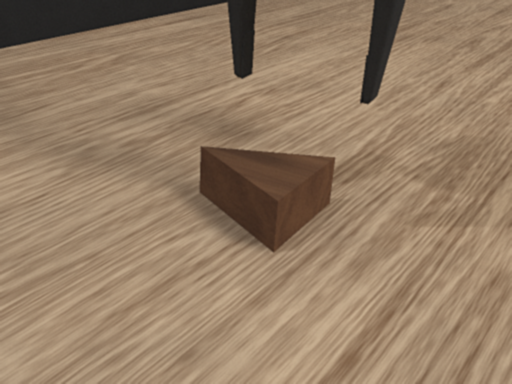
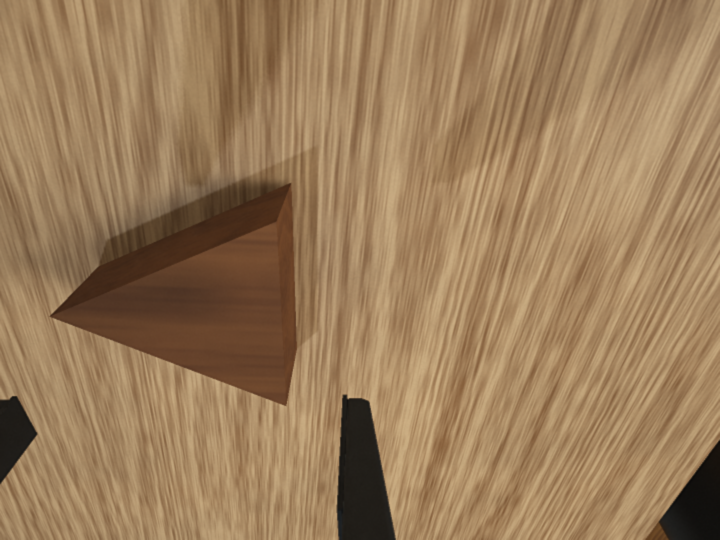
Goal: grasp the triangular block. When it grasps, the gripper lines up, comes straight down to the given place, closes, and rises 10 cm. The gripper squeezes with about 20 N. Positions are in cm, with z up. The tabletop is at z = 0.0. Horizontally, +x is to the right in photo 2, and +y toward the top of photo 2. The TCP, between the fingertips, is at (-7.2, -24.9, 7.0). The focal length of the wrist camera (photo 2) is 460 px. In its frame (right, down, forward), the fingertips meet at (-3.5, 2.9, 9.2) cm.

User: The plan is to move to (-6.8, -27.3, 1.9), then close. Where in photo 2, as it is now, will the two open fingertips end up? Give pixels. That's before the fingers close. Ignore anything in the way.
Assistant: (164, 342) and (360, 341)

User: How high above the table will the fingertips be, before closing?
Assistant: 1.9 cm

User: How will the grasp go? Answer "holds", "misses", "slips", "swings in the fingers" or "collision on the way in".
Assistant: collision on the way in
